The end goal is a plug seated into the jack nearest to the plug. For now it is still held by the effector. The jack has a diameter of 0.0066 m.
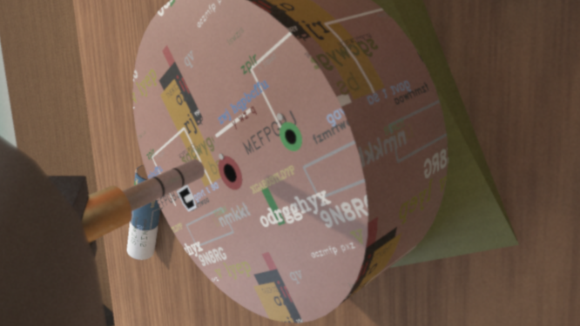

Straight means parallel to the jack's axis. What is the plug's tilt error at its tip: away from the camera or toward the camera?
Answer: The tip is off by 5° away from the camera.
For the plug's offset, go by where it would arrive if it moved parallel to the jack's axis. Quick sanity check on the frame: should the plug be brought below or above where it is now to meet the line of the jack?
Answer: Below
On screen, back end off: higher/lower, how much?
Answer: Lower, 2°
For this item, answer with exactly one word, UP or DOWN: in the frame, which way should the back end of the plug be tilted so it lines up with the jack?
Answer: UP
